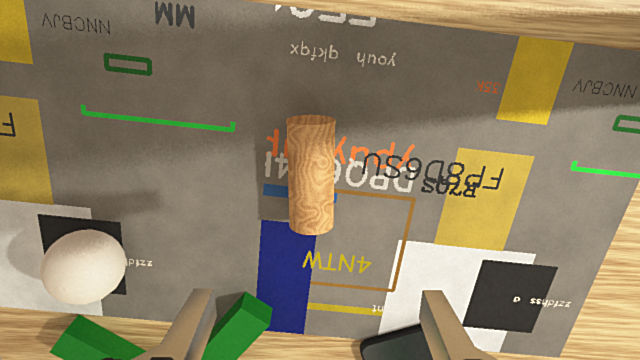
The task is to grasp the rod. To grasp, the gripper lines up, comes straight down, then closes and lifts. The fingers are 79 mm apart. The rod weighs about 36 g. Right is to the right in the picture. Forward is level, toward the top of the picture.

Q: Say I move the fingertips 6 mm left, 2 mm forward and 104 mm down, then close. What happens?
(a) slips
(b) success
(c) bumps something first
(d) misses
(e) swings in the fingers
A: d

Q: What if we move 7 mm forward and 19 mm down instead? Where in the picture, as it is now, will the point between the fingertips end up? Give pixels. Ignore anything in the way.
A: (318, 261)

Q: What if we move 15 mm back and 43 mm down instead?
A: (318, 269)
